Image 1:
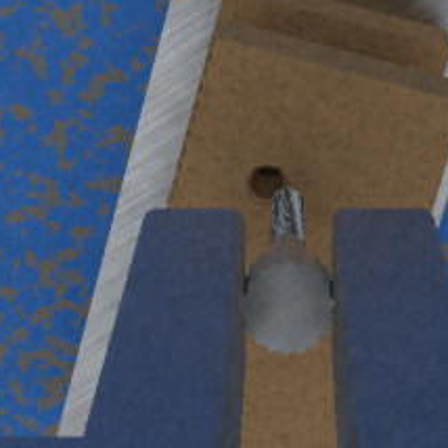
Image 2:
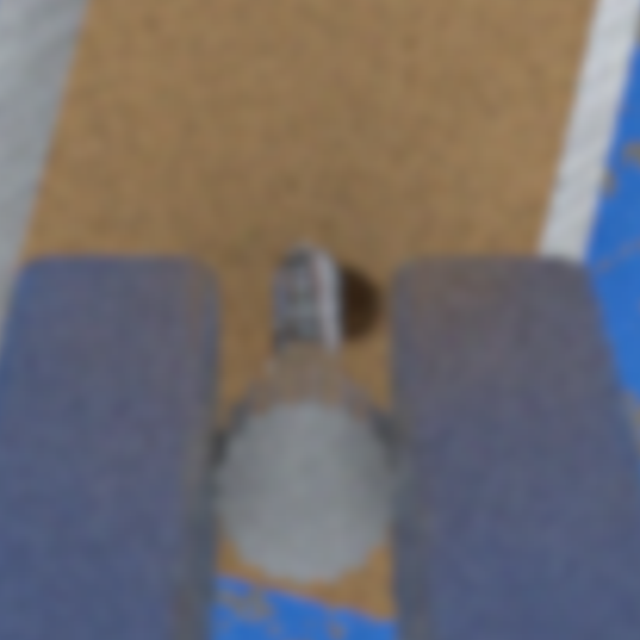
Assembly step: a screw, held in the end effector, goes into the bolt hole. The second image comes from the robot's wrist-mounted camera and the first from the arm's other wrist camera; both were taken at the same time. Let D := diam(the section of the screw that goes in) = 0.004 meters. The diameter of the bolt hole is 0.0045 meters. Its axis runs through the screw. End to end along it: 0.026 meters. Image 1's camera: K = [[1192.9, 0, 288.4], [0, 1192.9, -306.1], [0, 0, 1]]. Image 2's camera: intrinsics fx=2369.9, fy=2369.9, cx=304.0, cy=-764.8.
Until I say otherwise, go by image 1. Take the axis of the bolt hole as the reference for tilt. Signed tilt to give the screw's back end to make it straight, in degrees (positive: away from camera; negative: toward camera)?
+8°
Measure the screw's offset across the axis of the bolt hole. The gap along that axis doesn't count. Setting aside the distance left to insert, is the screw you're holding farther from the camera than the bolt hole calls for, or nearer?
Farther
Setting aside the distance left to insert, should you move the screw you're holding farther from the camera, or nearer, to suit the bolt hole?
Nearer
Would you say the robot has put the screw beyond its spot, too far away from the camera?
Yes
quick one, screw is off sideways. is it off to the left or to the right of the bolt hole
to the right
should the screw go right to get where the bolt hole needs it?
no
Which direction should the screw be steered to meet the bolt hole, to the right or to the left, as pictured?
It should be steered to the left.
